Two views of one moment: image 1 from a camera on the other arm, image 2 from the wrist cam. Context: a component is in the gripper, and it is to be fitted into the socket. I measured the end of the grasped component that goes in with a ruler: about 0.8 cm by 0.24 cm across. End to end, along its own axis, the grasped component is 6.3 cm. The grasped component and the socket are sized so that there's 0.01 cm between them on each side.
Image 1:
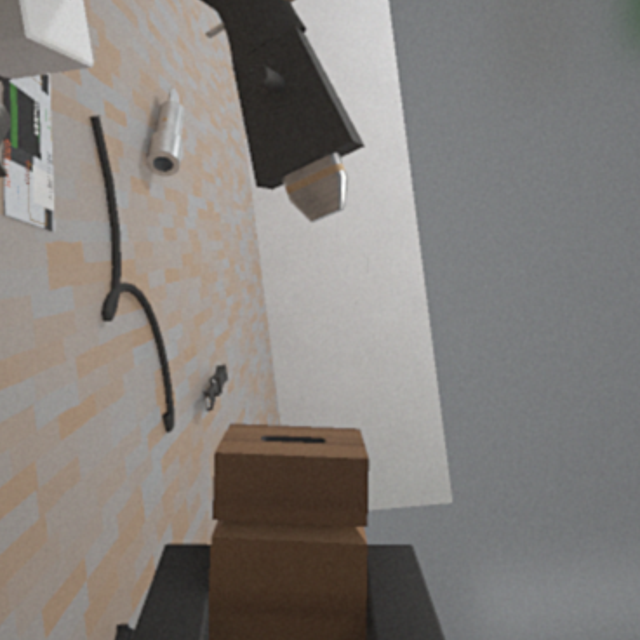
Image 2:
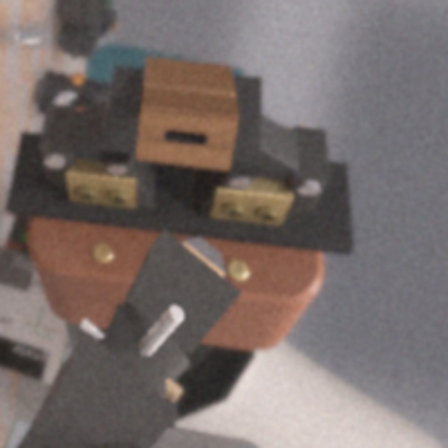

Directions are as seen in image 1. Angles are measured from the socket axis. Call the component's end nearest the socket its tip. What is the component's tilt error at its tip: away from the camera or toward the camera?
The tip is off by 5° toward the camera.
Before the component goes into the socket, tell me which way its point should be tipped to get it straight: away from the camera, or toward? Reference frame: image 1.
Away
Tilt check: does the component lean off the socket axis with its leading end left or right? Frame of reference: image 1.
Right
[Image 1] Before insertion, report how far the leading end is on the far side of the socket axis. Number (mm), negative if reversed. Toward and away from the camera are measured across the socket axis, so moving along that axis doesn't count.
-2.9
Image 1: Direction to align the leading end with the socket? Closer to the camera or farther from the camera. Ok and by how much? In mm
Farther, 2.9 mm
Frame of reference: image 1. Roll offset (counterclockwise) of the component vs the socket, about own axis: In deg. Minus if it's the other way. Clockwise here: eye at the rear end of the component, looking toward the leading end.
-24
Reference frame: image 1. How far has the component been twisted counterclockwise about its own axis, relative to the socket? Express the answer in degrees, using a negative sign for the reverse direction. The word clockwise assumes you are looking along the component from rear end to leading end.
-24
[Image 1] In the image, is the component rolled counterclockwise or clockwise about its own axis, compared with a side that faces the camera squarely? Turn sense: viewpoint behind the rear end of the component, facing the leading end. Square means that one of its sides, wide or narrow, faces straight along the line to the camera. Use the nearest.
Clockwise
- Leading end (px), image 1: [327, 215]
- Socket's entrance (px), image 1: [293, 439]
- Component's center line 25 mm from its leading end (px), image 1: [264, 38]
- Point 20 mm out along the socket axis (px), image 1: [297, 280]
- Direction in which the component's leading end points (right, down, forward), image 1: [0.32, 0.93, -0.16]
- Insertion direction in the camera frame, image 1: [-0.03, 1.00, -0.06]
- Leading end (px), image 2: [208, 248]
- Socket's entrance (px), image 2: [185, 137]
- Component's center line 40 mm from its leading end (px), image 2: [95, 423]
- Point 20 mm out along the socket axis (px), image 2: [187, 199]
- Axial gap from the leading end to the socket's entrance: 28.1 mm
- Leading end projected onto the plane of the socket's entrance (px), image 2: [202, 153]
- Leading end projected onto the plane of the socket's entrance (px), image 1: [321, 447]
